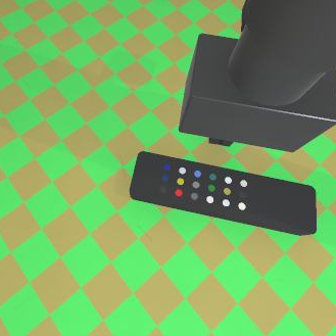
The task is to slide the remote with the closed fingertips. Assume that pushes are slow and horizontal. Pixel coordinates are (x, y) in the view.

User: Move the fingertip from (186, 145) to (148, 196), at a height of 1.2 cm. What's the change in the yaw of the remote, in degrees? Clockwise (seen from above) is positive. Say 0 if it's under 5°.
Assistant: -26
